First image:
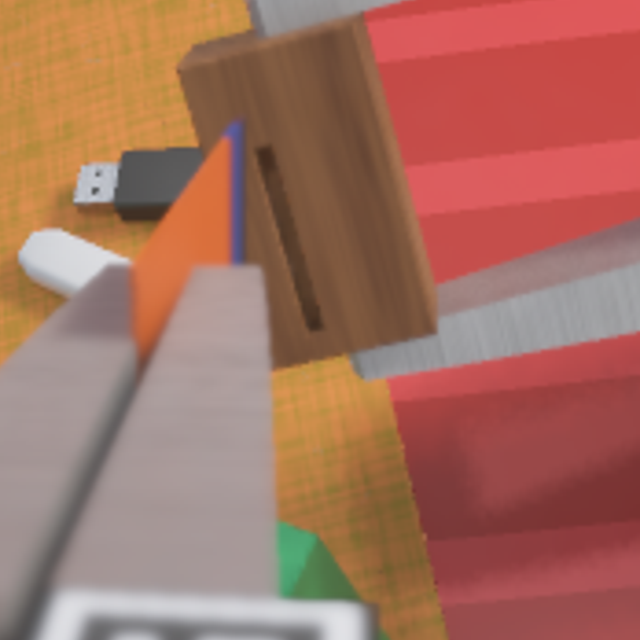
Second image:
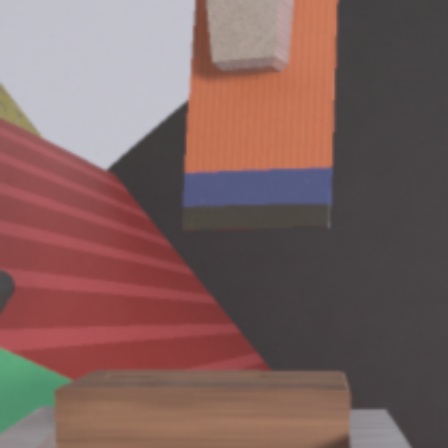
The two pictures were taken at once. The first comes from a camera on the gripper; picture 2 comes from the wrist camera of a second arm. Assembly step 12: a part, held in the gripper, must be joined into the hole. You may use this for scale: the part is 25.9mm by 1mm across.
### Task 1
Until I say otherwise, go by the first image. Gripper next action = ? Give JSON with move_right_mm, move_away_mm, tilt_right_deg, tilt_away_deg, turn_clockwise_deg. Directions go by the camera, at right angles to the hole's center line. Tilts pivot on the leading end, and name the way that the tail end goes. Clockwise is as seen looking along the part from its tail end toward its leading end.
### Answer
{"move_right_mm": 6.4, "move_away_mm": 9.4, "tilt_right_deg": 3, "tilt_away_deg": -1, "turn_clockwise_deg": -16}
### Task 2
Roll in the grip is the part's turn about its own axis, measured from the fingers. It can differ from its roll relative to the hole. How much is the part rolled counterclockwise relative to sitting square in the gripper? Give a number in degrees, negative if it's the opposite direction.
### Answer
0
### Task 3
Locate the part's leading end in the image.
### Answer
(242, 223)
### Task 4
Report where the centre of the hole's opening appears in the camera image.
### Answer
(289, 242)
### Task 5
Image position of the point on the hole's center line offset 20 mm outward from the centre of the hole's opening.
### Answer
(274, 295)
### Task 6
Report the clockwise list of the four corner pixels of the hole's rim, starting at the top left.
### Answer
(253, 150), (270, 146), (324, 330), (307, 334)
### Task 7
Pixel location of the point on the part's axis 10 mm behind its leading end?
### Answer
(226, 251)
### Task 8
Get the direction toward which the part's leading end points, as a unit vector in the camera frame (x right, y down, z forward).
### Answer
[0.08, -0.36, 0.93]
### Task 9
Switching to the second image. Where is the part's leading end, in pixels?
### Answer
(253, 228)
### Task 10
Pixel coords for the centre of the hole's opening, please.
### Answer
(185, 375)
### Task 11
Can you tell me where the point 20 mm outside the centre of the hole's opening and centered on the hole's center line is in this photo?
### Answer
(185, 257)
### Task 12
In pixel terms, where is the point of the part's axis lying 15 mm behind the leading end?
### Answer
(257, 141)
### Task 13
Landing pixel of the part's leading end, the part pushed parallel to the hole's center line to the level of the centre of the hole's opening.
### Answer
(252, 375)
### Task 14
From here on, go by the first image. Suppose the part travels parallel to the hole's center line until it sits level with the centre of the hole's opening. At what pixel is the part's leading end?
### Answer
(265, 164)
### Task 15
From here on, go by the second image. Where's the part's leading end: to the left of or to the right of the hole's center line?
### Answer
right
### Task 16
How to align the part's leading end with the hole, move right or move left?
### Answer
left
